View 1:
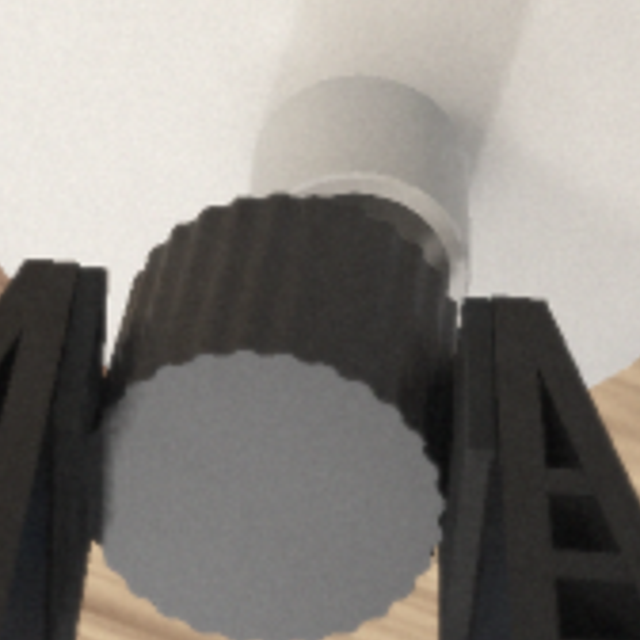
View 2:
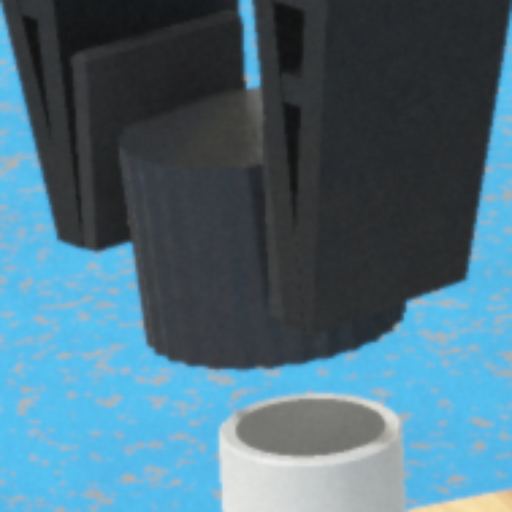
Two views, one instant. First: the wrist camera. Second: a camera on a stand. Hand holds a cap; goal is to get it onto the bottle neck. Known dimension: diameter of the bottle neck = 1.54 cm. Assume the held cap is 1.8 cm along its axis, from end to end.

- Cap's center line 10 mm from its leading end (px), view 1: (275, 428)
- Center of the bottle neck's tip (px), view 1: (355, 275)
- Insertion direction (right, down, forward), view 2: [-0.03, 0.93, 0.38]
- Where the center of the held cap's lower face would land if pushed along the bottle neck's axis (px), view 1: (298, 271)
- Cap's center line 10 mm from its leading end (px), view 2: (262, 212)
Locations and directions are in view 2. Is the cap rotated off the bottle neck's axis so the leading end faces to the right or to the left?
Right
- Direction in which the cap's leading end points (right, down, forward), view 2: [0.05, 0.93, 0.37]
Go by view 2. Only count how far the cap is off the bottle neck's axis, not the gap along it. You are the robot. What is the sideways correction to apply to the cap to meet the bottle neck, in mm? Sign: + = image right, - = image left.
+2.5 mm
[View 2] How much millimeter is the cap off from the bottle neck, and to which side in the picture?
2.5 mm to the left
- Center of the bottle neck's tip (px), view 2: (310, 427)
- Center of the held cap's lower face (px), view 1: (294, 338)
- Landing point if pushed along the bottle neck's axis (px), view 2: (280, 415)
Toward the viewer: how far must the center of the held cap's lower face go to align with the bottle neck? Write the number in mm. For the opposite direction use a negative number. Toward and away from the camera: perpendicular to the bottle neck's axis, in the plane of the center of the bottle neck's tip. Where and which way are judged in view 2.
+2.9
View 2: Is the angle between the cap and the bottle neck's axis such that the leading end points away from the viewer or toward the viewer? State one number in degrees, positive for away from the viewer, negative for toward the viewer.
-2
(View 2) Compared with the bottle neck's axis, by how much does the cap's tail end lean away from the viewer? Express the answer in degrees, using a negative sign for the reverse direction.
+2
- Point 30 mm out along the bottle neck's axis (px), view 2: (296, 95)
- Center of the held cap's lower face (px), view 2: (276, 322)
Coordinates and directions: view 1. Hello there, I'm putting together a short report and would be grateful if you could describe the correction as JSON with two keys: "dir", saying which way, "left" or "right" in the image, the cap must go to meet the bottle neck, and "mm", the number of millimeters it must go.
{"dir": "right", "mm": 3.8}
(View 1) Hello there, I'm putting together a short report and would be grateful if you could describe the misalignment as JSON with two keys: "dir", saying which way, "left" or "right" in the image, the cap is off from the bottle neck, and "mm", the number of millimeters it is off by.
{"dir": "left", "mm": 3.8}
